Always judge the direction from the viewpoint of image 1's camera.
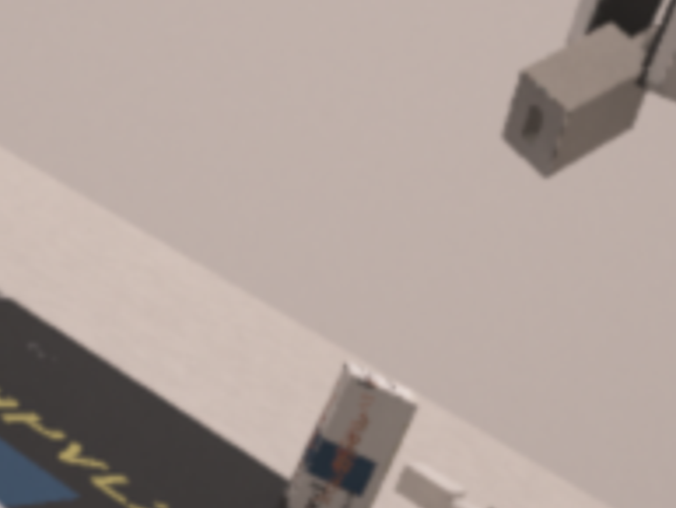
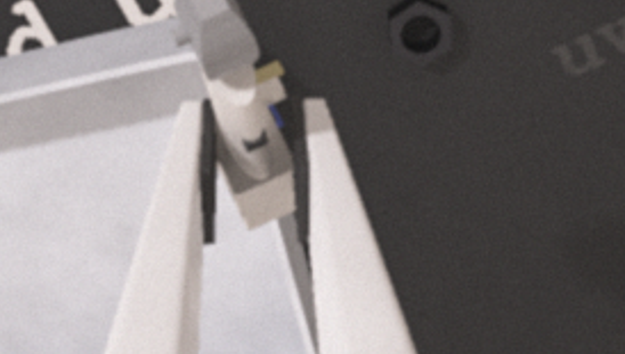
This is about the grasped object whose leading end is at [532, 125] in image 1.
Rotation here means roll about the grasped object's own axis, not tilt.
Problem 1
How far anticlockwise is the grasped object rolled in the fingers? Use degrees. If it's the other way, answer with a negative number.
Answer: -23
